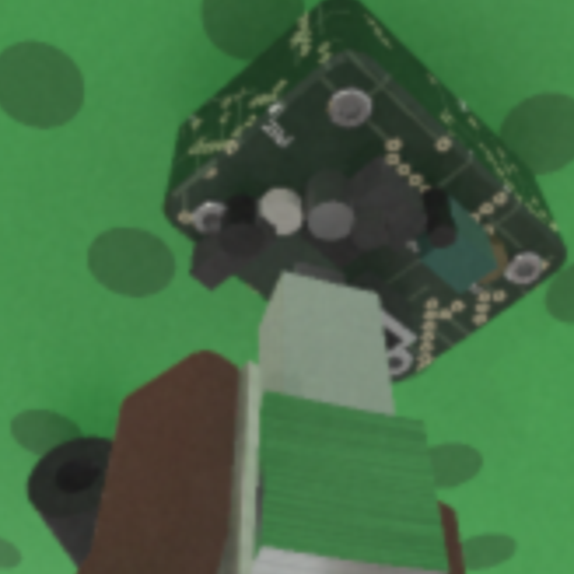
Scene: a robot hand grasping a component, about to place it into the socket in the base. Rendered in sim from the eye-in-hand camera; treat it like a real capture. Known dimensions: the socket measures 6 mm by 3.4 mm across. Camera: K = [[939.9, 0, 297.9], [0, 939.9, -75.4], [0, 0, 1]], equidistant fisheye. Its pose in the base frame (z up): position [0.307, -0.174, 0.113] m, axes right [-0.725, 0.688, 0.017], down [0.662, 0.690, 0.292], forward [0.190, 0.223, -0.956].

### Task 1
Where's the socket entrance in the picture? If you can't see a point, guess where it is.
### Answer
(378, 336)
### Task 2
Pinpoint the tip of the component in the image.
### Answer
(316, 276)
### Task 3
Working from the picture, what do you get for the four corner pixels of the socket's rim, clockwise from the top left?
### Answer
(351, 330), (372, 316), (404, 340), (383, 355)
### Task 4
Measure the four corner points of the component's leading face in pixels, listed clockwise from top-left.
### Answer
(297, 260), (343, 272), (334, 290), (289, 279)
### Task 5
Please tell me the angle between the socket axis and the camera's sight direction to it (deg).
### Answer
42
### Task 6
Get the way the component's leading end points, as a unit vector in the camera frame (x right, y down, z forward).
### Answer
[-0.02, -0.29, 0.96]
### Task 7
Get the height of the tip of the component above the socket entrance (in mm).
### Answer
0.1
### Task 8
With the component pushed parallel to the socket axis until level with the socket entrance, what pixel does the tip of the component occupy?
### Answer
(316, 275)
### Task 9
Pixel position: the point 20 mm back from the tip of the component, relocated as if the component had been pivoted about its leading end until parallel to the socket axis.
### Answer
(323, 398)
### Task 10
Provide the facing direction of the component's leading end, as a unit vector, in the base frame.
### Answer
[0.00, 0.00, -1.00]
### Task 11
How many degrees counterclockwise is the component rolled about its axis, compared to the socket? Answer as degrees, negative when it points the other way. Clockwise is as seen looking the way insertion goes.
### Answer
28
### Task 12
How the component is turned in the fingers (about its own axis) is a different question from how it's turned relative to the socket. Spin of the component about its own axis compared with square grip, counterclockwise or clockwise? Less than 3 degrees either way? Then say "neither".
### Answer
counterclockwise
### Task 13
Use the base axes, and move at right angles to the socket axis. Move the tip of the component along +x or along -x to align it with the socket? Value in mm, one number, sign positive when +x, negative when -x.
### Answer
1.3
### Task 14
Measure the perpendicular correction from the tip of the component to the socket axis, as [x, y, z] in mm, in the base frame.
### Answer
[1.3, 12.4, 0.0]
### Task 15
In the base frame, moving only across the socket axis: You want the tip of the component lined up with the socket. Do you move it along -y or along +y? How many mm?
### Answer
12.4 mm +y
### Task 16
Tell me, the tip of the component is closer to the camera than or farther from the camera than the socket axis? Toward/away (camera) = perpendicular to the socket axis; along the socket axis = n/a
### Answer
closer
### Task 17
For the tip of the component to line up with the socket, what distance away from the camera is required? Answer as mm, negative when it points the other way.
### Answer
10.6
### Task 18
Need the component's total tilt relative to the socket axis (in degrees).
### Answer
0
